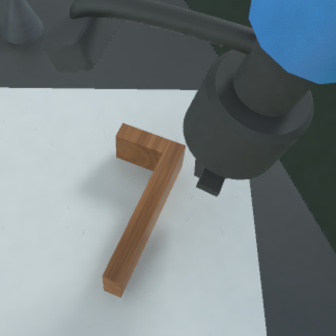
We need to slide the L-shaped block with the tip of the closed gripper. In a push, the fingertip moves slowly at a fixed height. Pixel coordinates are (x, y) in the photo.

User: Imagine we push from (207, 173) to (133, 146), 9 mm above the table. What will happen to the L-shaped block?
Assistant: It slides, and turns counterclockwise by about 35° (seen from above).
